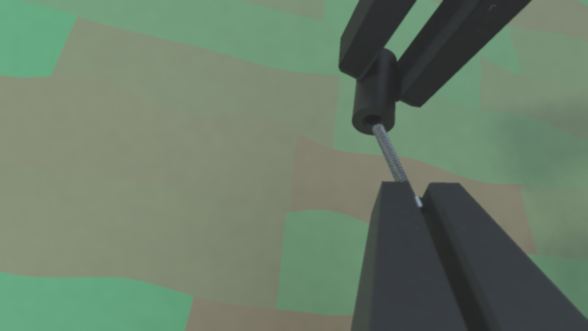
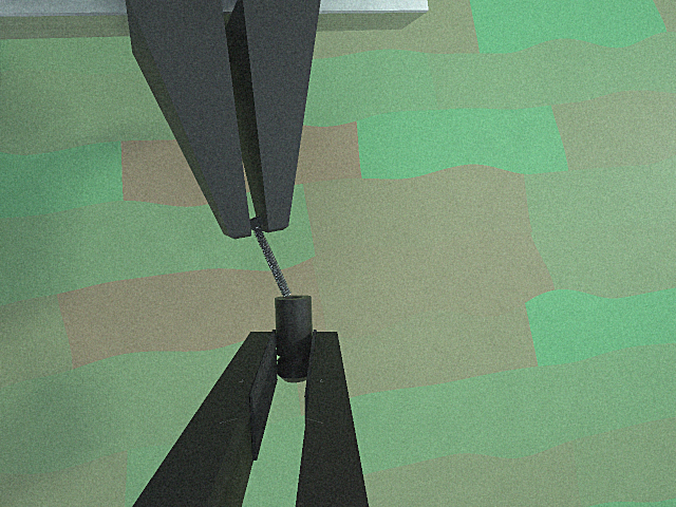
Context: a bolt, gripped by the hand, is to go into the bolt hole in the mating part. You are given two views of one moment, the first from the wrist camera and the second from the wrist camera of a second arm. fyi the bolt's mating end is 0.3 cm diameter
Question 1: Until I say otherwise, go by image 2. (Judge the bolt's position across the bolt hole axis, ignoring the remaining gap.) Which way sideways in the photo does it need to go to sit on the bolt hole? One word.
right
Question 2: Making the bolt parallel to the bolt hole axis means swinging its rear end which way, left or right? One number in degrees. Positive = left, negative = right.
-22
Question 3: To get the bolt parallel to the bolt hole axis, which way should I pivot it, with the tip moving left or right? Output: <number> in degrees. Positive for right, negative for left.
-22
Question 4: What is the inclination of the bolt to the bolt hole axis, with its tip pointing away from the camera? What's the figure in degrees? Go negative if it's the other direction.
7
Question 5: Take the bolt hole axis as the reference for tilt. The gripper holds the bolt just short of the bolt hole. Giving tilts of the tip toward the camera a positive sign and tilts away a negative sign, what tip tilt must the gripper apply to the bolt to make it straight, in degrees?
+7°
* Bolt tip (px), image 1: (377, 127)
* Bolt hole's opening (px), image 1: (373, 121)
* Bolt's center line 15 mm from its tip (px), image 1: (399, 176)
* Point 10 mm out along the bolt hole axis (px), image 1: (370, 153)
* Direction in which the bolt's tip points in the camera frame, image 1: [-0.22, -0.81, 0.55]
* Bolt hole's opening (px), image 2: (293, 297)
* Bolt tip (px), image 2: (287, 295)
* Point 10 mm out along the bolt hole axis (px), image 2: (291, 263)
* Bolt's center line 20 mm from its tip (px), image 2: (258, 233)
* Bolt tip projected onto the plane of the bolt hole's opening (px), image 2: (287, 297)
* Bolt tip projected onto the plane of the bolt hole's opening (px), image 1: (377, 125)
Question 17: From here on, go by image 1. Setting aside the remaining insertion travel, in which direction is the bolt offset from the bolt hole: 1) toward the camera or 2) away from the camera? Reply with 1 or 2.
2
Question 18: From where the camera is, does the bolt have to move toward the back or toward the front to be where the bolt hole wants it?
front
